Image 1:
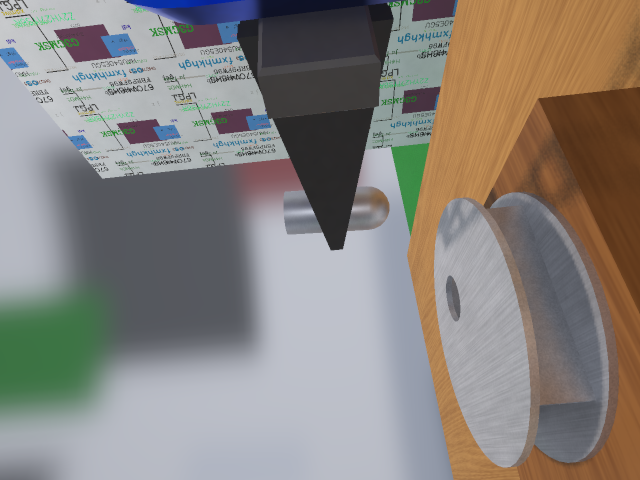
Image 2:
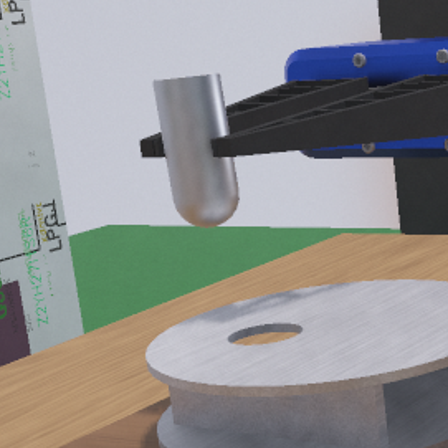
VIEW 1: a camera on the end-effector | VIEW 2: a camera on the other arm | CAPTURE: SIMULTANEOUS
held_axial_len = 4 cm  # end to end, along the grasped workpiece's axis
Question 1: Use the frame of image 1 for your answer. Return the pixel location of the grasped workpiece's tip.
(389, 206)

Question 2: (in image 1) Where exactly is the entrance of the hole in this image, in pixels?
(452, 298)

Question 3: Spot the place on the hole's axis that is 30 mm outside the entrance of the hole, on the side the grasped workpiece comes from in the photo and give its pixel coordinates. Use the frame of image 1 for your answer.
(377, 305)

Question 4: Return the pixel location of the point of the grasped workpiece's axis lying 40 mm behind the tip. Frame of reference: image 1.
(288, 213)

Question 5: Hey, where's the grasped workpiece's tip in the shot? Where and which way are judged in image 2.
(211, 226)

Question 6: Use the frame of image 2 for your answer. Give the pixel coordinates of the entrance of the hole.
(265, 333)

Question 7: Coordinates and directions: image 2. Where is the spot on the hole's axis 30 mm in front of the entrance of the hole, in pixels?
(250, 214)

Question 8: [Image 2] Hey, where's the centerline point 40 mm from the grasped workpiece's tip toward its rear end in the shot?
(186, 78)

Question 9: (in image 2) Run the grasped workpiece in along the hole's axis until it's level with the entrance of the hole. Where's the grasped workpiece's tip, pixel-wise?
(222, 304)

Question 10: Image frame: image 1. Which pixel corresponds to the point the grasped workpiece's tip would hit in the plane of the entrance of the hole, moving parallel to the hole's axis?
(444, 201)

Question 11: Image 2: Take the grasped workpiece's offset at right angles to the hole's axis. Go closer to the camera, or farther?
Closer.

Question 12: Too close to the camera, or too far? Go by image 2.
Too far.

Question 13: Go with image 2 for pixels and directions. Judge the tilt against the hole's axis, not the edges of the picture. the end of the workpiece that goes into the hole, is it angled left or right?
right

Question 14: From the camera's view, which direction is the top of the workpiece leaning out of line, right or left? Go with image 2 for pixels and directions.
Left

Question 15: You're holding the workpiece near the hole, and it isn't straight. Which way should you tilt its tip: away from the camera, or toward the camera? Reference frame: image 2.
away
